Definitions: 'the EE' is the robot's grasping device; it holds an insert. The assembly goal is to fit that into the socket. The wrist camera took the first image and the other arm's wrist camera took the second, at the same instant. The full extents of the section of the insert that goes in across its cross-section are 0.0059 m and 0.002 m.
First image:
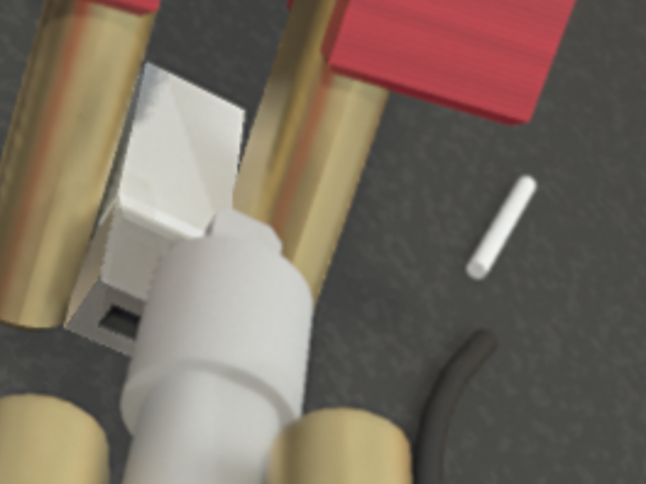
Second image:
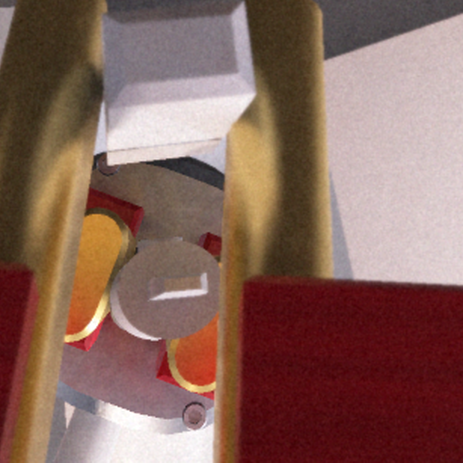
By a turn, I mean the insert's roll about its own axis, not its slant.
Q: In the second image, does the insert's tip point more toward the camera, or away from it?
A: toward

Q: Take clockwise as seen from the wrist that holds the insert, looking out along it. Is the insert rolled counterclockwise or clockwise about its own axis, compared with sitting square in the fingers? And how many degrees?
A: clockwise, 25 degrees

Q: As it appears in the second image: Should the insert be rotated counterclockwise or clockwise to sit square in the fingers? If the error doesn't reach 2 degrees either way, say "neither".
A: clockwise
